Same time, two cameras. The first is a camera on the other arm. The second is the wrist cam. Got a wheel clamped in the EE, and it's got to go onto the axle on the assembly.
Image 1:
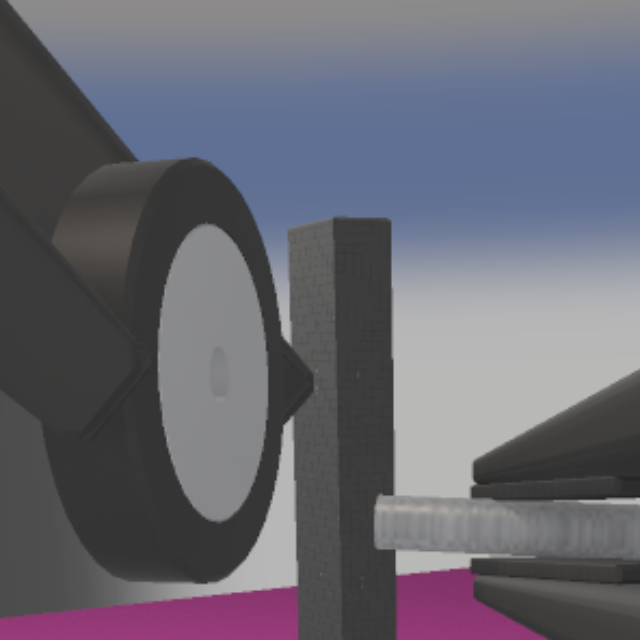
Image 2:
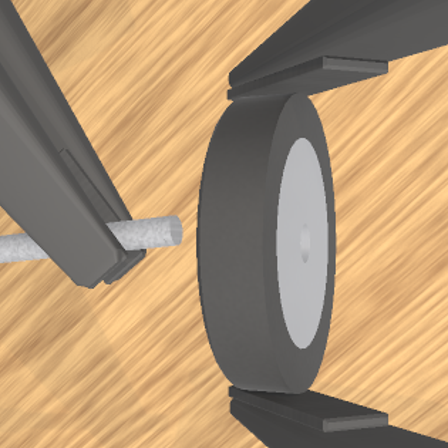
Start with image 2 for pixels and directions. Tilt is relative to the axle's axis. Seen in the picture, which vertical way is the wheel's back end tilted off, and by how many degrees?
Down, 5°
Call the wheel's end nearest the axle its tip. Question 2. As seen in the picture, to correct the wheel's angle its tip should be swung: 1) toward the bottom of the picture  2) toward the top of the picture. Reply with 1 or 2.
1
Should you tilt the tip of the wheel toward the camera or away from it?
away
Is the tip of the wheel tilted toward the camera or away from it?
toward
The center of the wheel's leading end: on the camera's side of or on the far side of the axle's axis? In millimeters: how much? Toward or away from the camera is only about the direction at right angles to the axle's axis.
16.0 mm to the camera's side
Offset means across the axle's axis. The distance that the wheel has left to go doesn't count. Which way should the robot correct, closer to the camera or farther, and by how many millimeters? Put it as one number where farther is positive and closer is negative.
+16.0 mm
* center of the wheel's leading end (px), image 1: (219, 374)
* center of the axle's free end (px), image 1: (378, 522)
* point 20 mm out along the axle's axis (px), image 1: (202, 514)
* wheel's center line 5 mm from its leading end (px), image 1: (179, 376)
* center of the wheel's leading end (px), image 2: (246, 243)
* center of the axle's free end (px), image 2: (176, 230)
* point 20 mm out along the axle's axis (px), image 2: (275, 219)
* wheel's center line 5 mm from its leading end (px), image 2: (275, 243)
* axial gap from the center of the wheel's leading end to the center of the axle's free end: 19.6 mm
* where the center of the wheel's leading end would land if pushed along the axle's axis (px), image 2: (141, 253)
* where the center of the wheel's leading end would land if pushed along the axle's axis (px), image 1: (389, 378)
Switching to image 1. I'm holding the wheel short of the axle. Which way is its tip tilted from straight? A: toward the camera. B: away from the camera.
A
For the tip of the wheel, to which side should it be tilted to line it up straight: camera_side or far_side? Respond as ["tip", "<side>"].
["tip", "far_side"]
